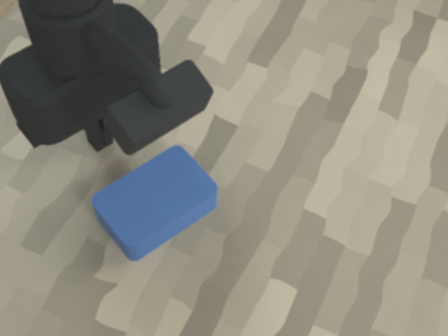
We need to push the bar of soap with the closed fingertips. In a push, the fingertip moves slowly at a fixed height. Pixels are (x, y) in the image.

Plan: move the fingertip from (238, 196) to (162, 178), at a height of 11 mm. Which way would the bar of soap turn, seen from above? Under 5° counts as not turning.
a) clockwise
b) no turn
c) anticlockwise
c
